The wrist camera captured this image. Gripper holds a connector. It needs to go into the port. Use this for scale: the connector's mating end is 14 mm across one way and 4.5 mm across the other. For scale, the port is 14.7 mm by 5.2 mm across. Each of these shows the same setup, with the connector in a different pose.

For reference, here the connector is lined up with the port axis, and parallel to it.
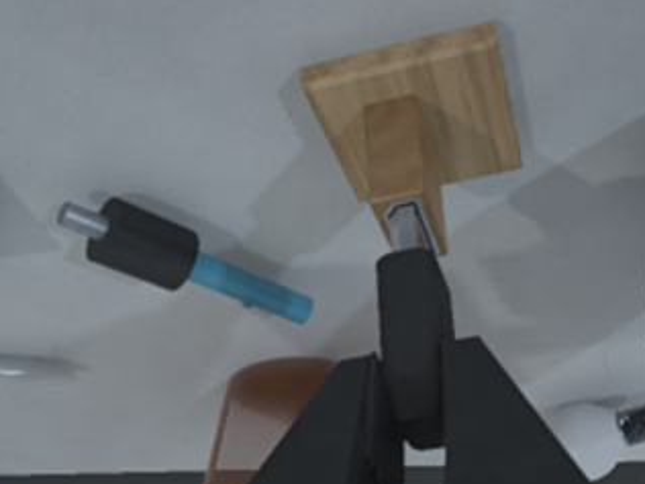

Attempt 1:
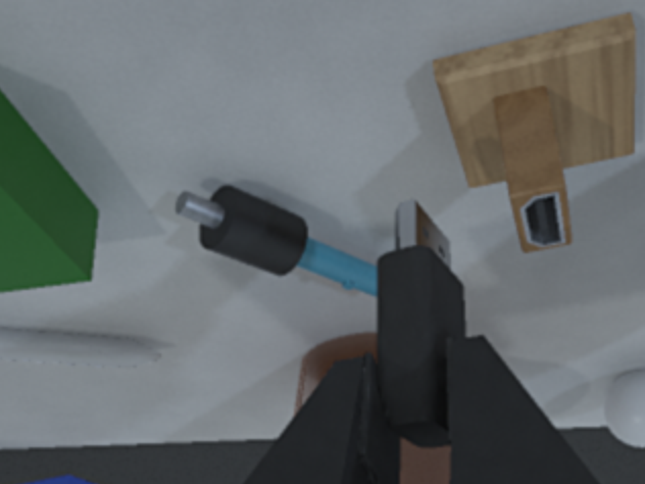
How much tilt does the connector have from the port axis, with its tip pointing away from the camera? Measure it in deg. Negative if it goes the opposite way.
-0.6
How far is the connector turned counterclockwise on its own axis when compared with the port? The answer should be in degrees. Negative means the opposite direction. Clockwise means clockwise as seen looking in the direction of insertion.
11.4
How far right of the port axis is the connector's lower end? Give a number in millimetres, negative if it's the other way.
-20.0
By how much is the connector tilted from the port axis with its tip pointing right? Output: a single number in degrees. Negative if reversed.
3.8
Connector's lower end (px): [420, 223]
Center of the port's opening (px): [542, 222]
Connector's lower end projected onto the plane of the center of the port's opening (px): [419, 217]
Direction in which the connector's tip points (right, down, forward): [-0.02, -0.91, 0.41]

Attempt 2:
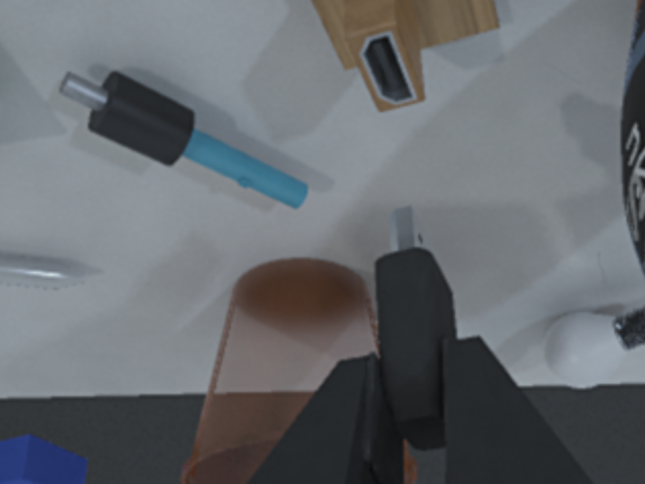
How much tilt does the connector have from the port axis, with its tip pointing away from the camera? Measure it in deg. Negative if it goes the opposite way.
0.0
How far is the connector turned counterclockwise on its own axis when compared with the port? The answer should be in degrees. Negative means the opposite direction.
1.1
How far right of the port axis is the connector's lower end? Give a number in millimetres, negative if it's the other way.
2.0
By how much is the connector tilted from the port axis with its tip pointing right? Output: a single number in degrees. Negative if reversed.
0.0
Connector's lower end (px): [411, 231]
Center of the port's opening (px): [387, 71]
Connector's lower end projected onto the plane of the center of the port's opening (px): [400, 104]
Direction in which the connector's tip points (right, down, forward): [-0.07, -0.87, 0.48]

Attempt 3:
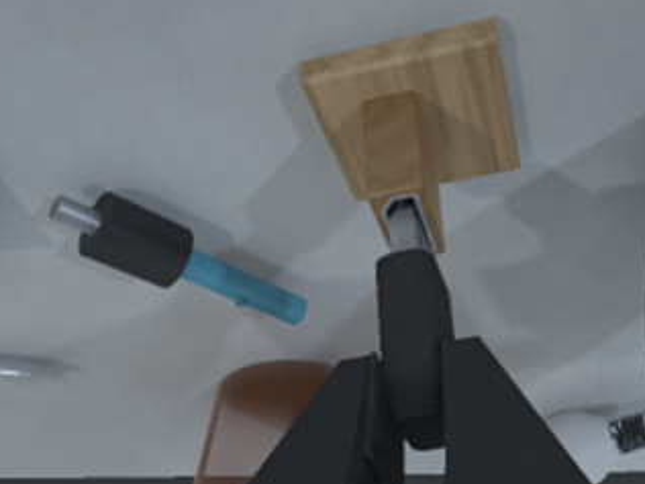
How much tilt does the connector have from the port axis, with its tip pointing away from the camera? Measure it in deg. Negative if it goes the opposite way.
0.1
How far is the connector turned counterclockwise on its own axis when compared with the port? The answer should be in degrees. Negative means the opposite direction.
1.0
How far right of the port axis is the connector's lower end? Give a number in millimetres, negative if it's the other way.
0.2
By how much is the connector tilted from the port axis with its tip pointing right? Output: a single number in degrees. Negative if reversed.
-0.5
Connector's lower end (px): [409, 233]
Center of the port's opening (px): [408, 227]
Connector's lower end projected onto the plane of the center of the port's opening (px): [409, 233]
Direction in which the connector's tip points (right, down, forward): [-0.08, -0.86, 0.50]

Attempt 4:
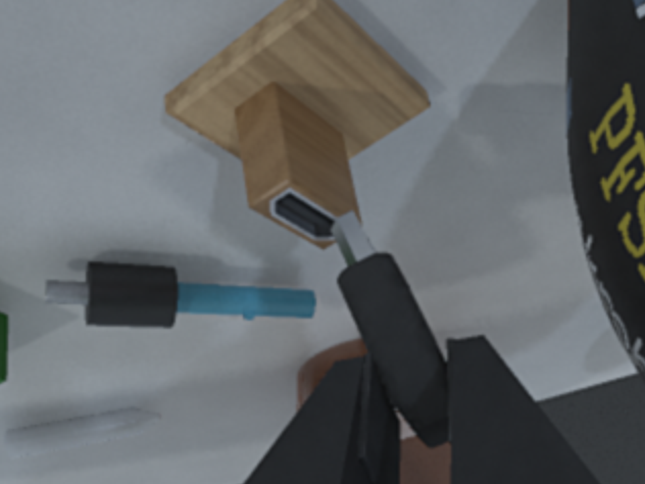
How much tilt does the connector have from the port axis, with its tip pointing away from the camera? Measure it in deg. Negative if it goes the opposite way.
-2.7
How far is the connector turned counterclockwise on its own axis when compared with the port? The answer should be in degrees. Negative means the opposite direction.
-20.4
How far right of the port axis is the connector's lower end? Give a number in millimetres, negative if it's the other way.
6.4
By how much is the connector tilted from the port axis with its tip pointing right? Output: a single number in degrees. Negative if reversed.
-11.6
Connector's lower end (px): [351, 236]
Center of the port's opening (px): [308, 218]
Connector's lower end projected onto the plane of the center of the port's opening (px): [347, 214]
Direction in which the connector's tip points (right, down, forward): [-0.40, -0.83, 0.38]

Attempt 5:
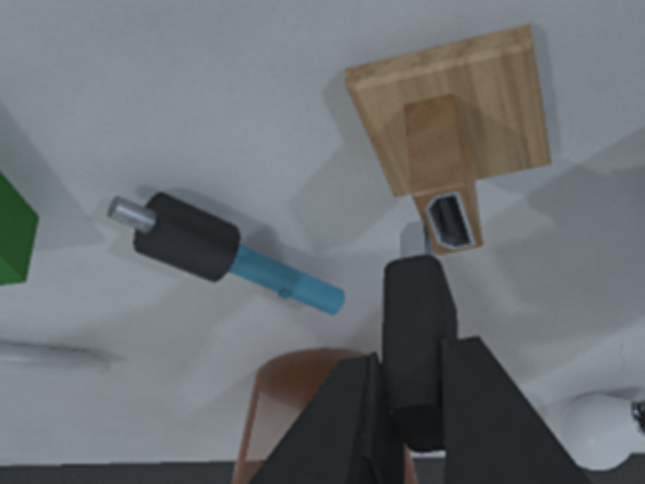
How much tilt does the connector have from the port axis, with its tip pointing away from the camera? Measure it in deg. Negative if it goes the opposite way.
10.4
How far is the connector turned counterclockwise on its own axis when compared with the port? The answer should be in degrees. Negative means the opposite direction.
0.0
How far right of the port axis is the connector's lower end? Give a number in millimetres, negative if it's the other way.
-5.4
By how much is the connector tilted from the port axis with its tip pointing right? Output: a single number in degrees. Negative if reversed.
2.5
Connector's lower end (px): [420, 251]
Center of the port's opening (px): [449, 223]
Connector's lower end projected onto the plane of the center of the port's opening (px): [418, 222]
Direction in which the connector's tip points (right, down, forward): [-0.01, -0.77, 0.63]
